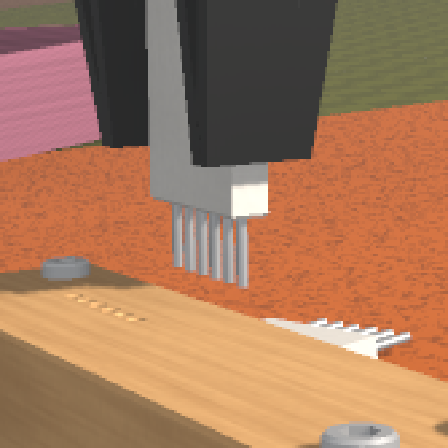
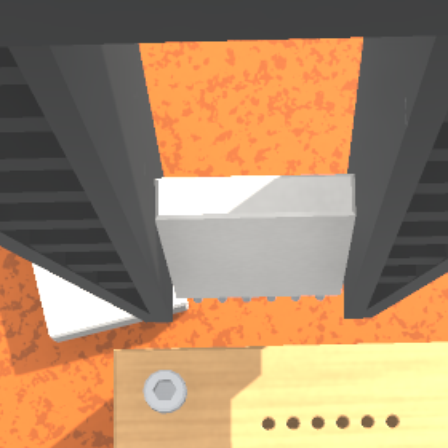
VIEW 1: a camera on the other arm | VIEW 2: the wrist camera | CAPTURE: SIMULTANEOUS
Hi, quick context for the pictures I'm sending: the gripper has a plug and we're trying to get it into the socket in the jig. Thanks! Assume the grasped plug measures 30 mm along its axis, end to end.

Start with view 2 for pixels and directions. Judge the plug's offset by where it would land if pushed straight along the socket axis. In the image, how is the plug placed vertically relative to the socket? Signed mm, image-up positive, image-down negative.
+13.3 mm
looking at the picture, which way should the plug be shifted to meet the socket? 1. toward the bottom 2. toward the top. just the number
1
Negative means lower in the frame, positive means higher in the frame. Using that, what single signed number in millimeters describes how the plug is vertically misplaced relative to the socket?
+13.3 mm
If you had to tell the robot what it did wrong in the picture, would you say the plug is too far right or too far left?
I'd say it's too far left.
